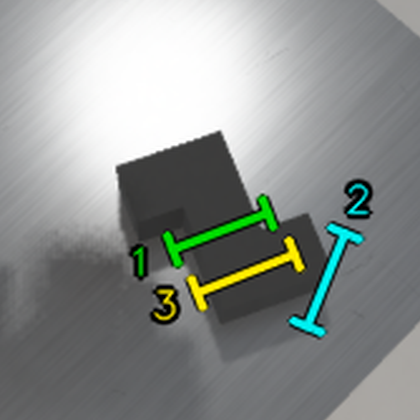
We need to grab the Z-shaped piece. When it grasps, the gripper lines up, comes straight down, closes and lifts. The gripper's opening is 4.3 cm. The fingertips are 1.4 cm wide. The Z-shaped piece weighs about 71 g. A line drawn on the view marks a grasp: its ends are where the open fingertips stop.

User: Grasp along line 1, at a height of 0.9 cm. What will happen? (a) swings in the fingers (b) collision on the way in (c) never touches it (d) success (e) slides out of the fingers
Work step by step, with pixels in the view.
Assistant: Open fingertips: [172, 249] and [267, 213]
Way in: clear.
The fingers overlap it by 1.8 cm from their tips.
Width at the pads: 2.5 cm
Once gripped, the pads press on it head-on.
Weight: about 71 g
Center of mass: [220, 228], 0.1 cm horizontally from the middle of where it's gripped
The pads can hold that.
Answer: d
